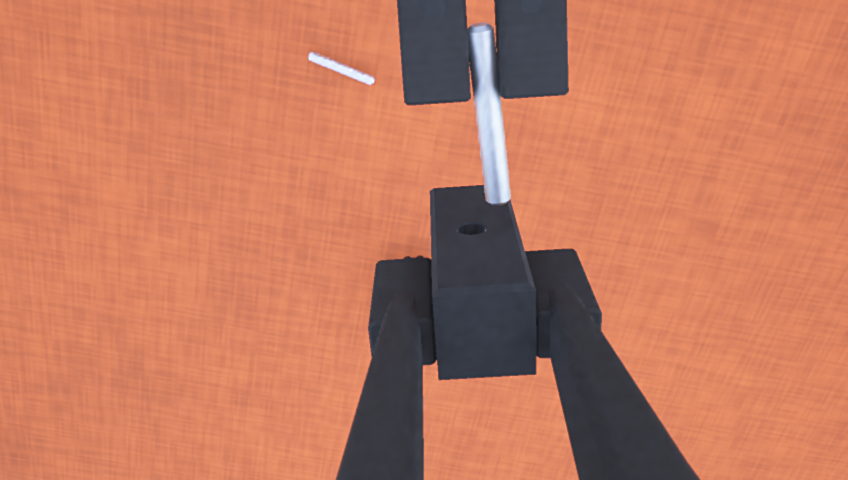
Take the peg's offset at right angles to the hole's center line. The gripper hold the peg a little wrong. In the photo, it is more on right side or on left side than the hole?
Right side

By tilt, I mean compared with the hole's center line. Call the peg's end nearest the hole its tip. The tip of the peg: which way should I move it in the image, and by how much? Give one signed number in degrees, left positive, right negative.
4°

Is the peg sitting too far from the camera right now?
No

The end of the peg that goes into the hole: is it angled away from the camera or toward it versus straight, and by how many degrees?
Away from the camera, 2°

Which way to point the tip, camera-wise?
Toward the camera.
